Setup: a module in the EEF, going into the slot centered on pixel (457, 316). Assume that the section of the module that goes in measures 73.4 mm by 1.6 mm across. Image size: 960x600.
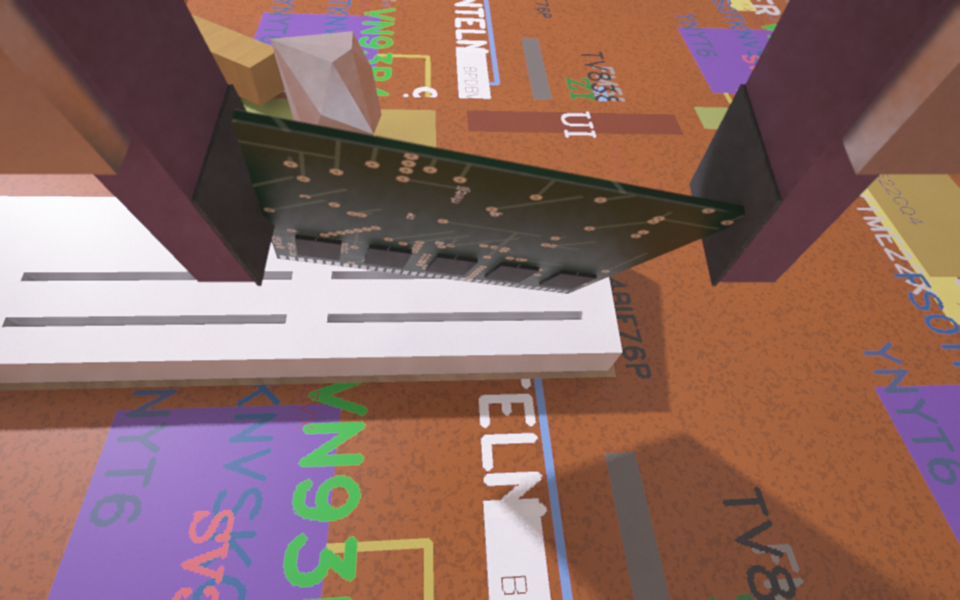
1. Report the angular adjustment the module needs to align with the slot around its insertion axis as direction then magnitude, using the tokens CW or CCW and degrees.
CCW 3
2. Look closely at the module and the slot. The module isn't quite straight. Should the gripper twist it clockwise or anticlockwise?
anticlockwise
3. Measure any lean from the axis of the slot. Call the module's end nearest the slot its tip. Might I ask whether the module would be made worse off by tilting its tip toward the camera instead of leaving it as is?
No
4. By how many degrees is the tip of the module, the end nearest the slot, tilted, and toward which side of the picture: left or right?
12° to the left
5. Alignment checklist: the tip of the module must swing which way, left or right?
right
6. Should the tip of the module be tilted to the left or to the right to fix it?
The tip should be tilted to the right.
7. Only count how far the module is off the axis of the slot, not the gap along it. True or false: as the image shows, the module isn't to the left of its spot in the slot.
False
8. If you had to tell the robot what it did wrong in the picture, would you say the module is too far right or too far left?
I'd say it's too far left.
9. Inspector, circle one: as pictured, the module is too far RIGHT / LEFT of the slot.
Left
